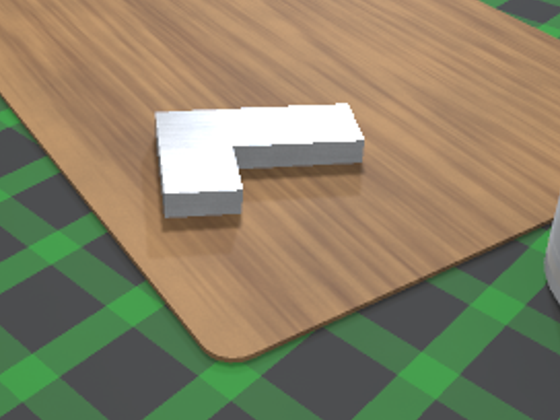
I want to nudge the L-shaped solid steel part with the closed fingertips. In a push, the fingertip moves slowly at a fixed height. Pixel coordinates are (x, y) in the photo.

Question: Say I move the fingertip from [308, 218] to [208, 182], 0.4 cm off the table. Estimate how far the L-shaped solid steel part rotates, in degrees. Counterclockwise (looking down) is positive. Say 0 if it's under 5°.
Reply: -31

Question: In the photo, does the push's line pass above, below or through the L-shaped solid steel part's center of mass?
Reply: Below it

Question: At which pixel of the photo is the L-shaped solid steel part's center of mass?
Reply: [243, 147]
